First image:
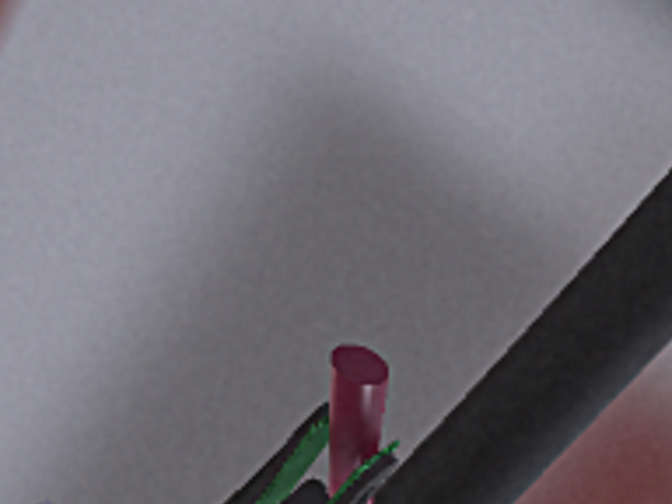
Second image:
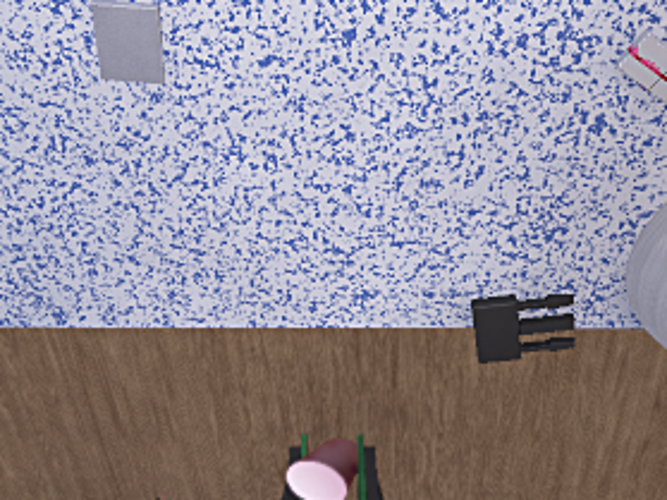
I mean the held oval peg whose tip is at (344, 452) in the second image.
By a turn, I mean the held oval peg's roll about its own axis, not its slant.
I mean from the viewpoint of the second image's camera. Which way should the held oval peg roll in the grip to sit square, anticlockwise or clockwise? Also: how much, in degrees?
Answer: anticlockwise, 22.0°
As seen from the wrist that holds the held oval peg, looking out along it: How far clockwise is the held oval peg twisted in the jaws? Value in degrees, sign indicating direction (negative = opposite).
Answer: +22.0
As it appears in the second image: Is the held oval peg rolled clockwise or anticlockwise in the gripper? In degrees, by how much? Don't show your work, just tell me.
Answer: clockwise, 22.0°
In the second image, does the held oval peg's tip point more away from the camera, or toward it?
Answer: away
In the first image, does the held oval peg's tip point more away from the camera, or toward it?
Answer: toward
